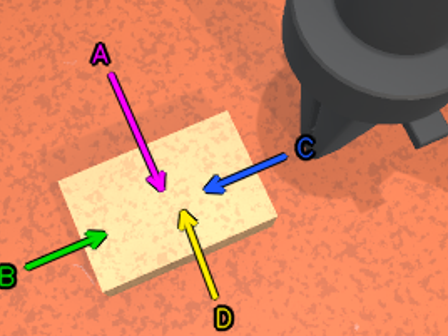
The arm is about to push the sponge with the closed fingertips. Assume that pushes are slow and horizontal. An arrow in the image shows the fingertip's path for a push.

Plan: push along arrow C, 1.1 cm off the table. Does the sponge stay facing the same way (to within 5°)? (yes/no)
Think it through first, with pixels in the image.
The push goes from (284, 156) to (207, 189).
In the image, it goes mostly left.
The center of mass is at (168, 204).
The push's line passes through the center of mass.
Pushing left, through the center of mass, slides it with almost no turn.
Answer: yes
